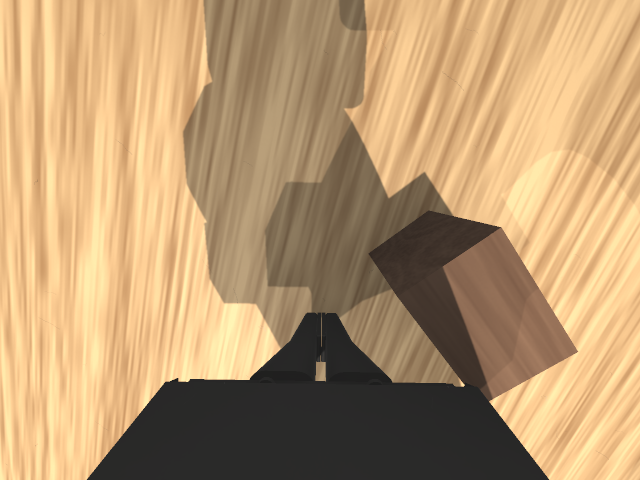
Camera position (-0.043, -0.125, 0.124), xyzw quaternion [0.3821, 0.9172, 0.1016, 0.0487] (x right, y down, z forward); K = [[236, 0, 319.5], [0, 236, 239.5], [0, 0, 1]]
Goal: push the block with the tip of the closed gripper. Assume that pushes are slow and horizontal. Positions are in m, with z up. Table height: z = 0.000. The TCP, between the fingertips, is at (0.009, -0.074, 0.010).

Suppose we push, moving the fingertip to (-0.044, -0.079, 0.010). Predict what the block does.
It slides, and turns clockwise by about 45° (seen from above).

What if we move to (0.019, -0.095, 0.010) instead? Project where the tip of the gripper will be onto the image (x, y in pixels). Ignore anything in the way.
(280, 310)

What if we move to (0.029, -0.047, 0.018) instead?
(330, 388)

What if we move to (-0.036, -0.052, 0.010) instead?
(411, 296)
